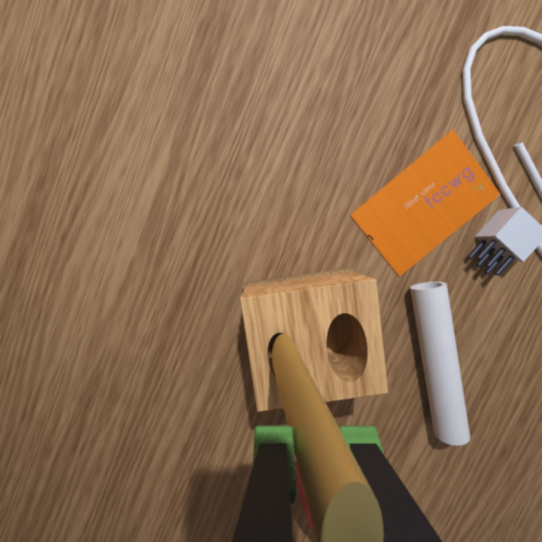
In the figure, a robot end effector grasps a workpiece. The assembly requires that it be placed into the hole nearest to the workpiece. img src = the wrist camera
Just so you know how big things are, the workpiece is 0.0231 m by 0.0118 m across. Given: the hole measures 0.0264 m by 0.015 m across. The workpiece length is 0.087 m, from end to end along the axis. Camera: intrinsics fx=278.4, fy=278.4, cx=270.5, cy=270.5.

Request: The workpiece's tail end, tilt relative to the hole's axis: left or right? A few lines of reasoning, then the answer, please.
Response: Tip at (283, 356)
50 mm back along its center line: (306, 417)
If it were straight, that would be at (294, 419)
The difference has a component of 12.7 px right
At about 3.19 px/mm, that's 12.7 / 3.19 = 4.0 mm
Its tail end leans asin(4.0 / 50) = 5° that way, so its tip points left
Answer: right

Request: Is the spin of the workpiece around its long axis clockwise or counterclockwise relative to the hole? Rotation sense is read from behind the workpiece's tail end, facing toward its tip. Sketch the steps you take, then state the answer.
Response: Across its tip, its midline runs from (272, 356) to (295, 355)
Matched to the hole, that would run from (272, 358) to (295, 354)
So it's rolled about 8° clockwise
Answer: clockwise

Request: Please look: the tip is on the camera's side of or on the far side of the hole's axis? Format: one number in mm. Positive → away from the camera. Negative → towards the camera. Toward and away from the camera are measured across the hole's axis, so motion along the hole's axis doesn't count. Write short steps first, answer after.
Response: Tip at (283, 356), hole at (282, 357)
Gap along the axis ≈ 5.4 mm
Pushed straight in, it lands at (283, 352)
Its miss has a component of 5.0 px towards the camera
Scale that way ≈ 1.89 px/mm
Offset = 5.0 / 1.89 = 2.6 mm
Answer: -2.6
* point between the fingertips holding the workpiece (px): (314, 431)
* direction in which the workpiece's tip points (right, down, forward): [-0.10, -0.08, 0.99]
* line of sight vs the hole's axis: 23°
